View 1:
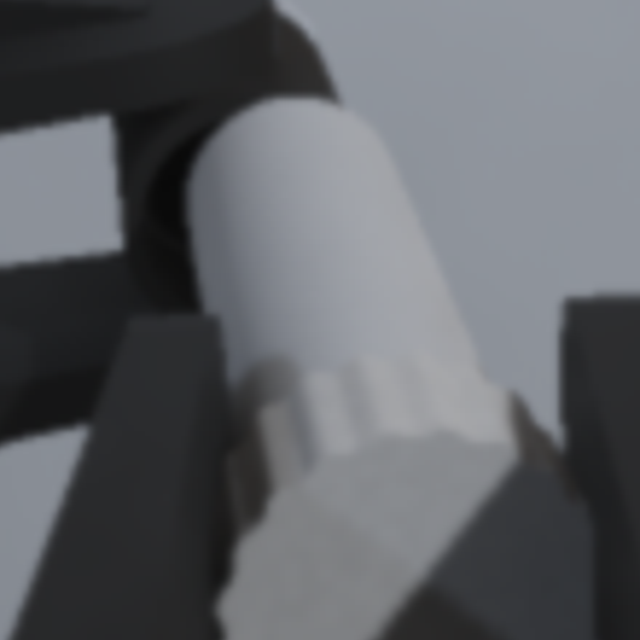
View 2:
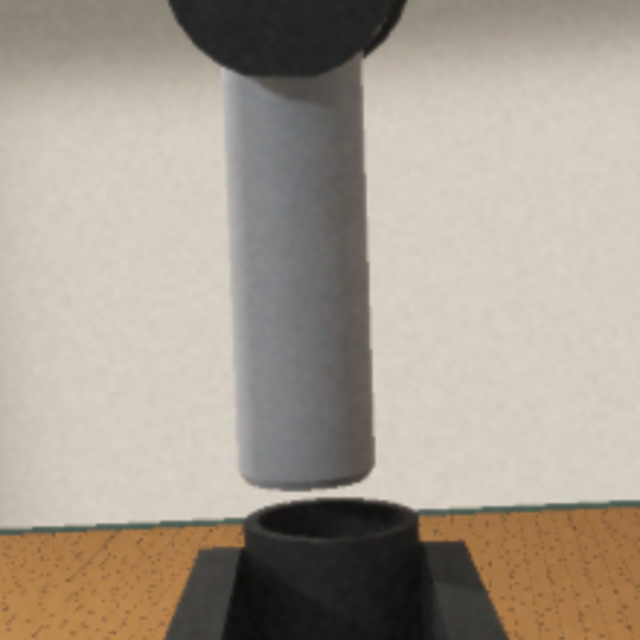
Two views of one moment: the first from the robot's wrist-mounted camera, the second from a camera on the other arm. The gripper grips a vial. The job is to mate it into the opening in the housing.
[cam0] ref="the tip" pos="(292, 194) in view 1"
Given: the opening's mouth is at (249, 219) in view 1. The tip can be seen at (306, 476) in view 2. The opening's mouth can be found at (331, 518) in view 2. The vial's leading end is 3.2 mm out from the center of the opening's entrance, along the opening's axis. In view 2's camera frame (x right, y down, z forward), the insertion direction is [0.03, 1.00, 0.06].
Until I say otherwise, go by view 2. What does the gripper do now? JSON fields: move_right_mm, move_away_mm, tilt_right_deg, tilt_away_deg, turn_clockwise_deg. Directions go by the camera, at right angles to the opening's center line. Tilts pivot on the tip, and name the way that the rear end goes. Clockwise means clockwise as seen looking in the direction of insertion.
{"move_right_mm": 2.1, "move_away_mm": -2.8, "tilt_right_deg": 1, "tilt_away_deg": 0, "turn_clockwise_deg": 0}
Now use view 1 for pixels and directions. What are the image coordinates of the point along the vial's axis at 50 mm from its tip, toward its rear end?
(399, 557)
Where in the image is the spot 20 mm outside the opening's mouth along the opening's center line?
(277, 338)
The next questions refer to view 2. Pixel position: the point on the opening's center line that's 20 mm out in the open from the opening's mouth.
(325, 297)
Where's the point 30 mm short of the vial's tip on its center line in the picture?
(294, 150)
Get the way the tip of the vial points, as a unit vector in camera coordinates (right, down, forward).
[0.03, 1.00, 0.06]
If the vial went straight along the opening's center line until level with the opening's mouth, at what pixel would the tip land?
(307, 511)
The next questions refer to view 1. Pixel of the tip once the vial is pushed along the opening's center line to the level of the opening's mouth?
(287, 178)
